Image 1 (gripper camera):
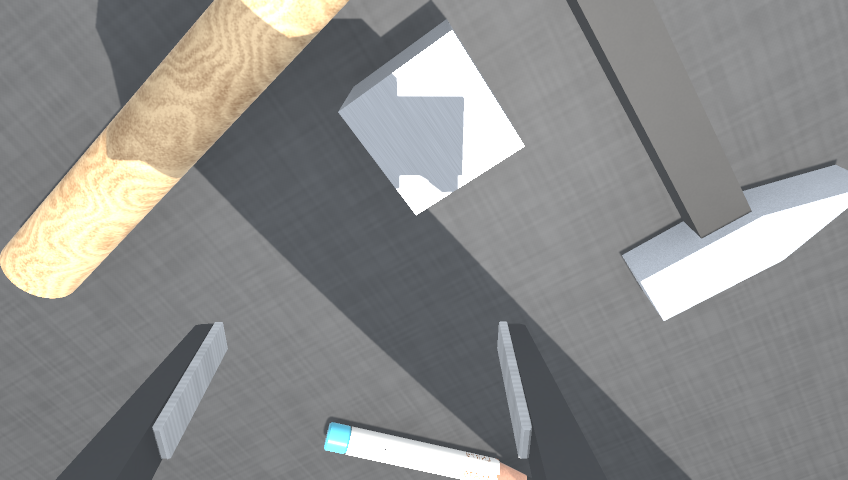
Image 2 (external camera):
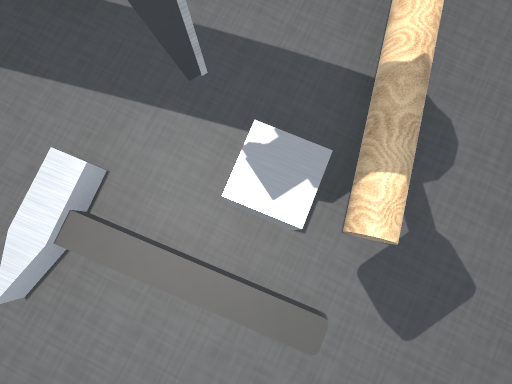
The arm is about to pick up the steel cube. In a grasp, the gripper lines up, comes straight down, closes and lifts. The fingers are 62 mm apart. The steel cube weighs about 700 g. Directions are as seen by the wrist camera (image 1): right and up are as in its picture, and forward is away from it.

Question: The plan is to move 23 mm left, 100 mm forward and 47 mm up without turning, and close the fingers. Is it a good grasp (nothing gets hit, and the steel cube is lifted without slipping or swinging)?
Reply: No.

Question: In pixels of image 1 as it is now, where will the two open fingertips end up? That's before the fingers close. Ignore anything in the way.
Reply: (256, 177) and (408, 177)

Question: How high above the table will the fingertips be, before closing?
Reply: 12 mm
